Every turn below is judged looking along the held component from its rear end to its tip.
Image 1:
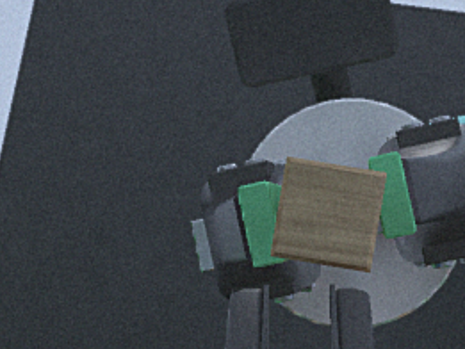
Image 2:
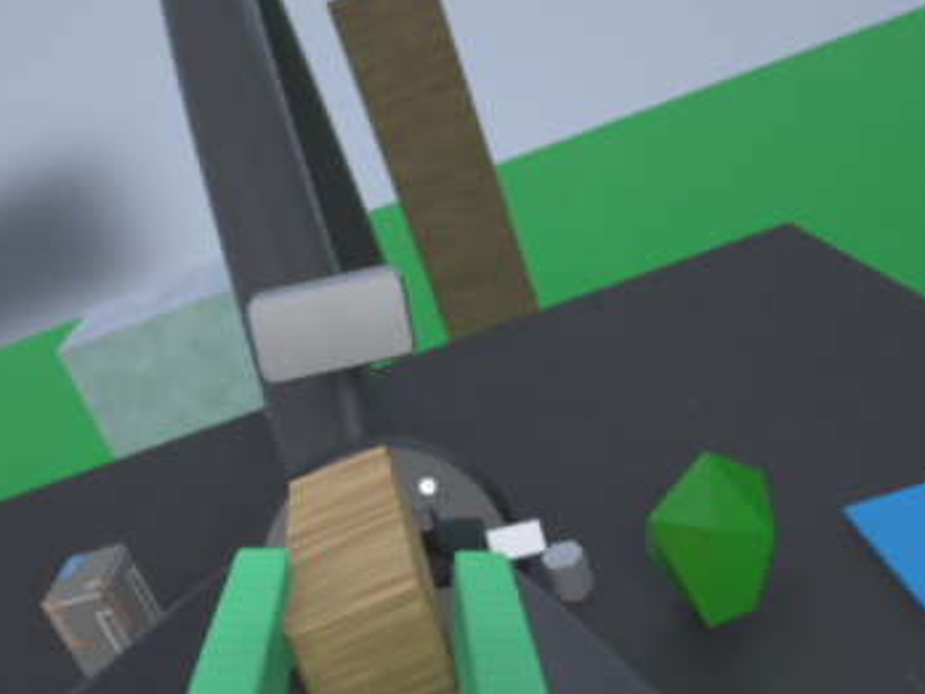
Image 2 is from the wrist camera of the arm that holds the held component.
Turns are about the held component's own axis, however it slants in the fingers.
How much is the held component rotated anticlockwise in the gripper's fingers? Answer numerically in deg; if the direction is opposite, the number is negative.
22
